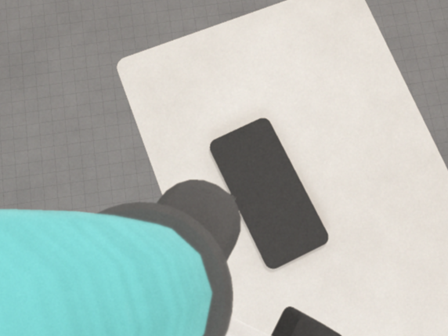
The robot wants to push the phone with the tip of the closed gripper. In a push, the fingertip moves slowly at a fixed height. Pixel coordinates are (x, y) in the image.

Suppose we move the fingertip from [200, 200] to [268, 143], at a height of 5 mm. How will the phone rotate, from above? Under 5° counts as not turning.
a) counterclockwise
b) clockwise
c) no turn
b
